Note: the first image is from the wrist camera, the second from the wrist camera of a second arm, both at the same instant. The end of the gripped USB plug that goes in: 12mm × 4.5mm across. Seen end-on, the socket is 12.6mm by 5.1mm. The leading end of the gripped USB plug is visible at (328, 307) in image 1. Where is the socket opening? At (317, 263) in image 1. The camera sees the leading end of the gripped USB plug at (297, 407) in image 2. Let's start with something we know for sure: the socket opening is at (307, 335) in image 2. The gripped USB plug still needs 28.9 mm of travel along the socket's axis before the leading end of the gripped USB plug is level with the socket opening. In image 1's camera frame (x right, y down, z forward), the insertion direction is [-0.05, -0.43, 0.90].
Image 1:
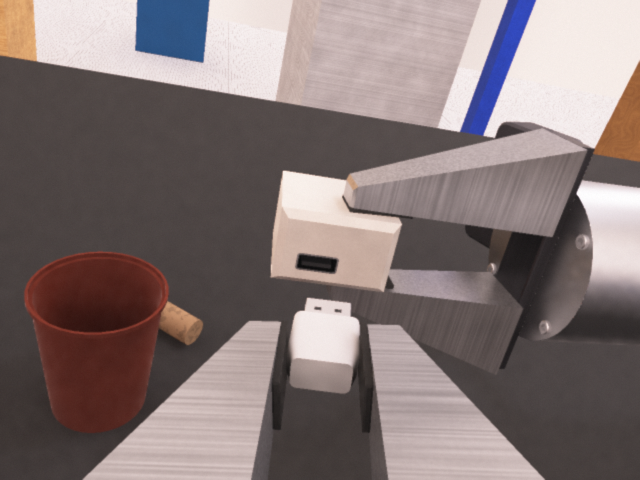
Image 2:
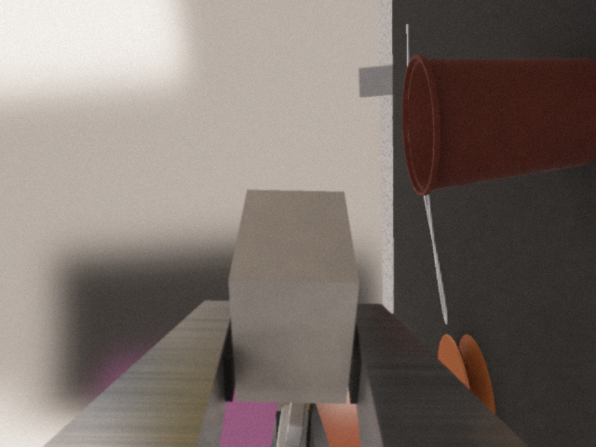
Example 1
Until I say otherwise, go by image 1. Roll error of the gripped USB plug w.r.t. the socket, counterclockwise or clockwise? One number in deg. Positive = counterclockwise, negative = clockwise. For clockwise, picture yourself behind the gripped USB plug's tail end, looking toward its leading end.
4
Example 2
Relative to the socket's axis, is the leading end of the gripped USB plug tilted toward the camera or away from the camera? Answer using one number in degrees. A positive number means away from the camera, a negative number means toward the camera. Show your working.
If it were straight, the gripped USB plug would be seen about 33° from end-on
It's seen about 27° from end-on
Its tail end leans 33 - 27 = 6° toward the camera, so its leading end points away from the camera
=> 6
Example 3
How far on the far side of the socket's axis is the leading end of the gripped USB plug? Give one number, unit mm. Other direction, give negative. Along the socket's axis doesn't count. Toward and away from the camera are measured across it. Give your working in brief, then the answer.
Image 1: leading end at (328, 307), socket at (317, 263)
Image 2: leading end at (297, 407), socket at (307, 335)
Let g be the gap along the axis, d the offset away from image 1's camera, and s the offset to the right in image 1
s ≈ 1.8 mm
In image 1 it looks 12.2 mm out along the axis: 0.47 g + 0.88 d - 0.01 s = 12.2
In image 2 it looks 21.7 mm out along the axis: 0.72 g + 0.17 d + 0.67 s = 21.7
Solving: g = 28.8 mm, d = -1.5 mm
=> -1.5
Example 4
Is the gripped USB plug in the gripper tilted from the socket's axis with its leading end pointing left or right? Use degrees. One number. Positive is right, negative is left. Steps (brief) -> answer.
Leading end at (328, 307)
30 mm back along its center line: (321, 369)
If it were straight, that would be at (337, 381)
The difference has a component of 14.2 px left
At about 4.54 px/mm, that's 14.2 / 4.54 = 3.1 mm
Its tail end leans asin(3.1 / 30) = 6° that way, so its leading end points right
=> 6
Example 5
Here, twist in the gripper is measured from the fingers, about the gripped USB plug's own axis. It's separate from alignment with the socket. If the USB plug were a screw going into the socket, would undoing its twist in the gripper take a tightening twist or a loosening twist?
It would take a loosening twist of 5 degrees.
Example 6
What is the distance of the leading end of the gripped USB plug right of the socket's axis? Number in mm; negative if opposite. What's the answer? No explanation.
1.8
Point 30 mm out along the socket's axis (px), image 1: (322, 315)
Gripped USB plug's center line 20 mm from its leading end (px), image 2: (291, 440)
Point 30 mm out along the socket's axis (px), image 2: (304, 406)
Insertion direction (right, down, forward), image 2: [0.02, -0.85, -0.52]
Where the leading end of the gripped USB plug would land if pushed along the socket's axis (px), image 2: (299, 338)
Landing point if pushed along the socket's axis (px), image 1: (321, 258)
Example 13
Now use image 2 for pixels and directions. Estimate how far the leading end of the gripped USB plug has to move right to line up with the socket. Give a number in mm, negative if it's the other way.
2.1
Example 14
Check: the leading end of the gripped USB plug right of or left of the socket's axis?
Left
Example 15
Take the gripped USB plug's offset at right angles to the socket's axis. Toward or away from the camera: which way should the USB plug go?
Away from the camera
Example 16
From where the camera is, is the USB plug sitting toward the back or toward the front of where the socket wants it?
front
